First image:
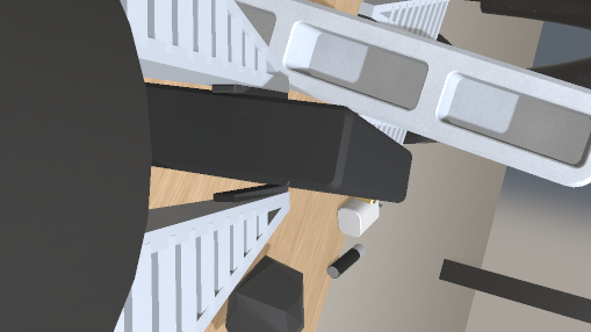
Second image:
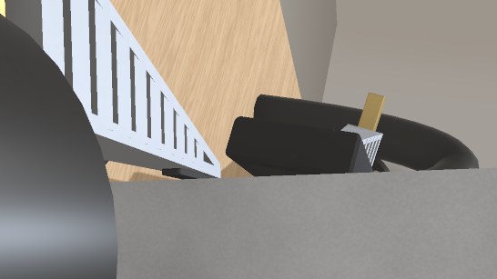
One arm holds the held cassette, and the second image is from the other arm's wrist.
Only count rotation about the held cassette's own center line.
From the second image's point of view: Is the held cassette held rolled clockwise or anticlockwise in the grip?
anticlockwise
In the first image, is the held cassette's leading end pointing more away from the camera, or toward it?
away
